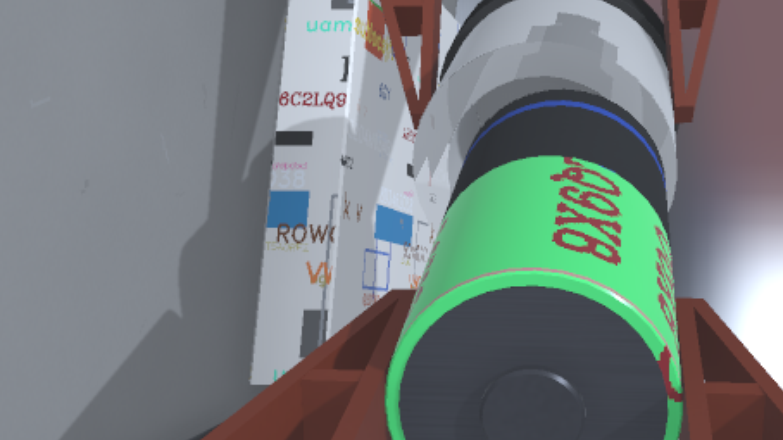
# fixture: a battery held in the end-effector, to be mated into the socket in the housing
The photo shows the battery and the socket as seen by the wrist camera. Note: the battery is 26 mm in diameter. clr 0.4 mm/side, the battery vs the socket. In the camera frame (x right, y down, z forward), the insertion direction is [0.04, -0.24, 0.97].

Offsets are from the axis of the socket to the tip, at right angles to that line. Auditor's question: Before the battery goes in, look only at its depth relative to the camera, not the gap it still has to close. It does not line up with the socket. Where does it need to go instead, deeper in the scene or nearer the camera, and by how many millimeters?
Deeper in the scene, 3 mm

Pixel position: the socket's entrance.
[544, 169]

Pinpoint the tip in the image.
[563, 185]

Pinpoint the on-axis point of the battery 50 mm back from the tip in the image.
[533, 409]

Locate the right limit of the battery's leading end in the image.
[663, 204]

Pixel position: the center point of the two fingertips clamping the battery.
[547, 316]

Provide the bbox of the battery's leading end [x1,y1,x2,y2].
[463, 88, 664, 277]

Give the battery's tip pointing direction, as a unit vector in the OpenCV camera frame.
[0.02, -0.25, 0.97]

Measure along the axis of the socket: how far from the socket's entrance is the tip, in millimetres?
12 mm

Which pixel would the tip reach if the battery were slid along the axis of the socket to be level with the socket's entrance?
[569, 152]

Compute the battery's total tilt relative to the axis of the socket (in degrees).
0.9 degrees
